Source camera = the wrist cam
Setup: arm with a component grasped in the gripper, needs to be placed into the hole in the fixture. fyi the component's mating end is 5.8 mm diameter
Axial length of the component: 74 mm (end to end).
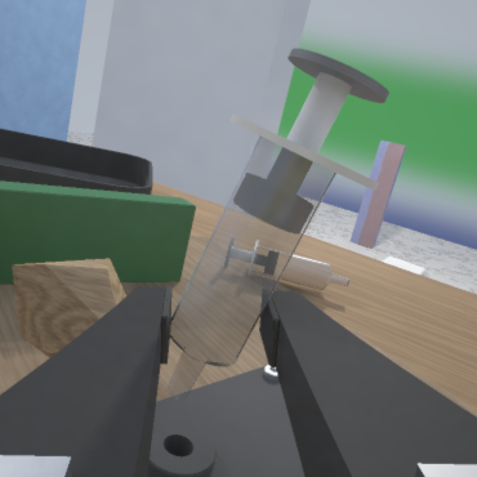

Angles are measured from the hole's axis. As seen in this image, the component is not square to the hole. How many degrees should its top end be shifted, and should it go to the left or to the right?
13 degrees, to the left
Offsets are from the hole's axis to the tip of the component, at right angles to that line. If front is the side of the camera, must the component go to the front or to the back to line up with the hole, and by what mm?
To the back, 0.8 mm.
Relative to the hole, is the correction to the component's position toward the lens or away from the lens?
Away from the lens
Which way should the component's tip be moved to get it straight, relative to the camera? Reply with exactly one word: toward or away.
away
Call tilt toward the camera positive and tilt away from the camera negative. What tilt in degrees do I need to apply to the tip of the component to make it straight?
-2°
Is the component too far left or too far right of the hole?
left
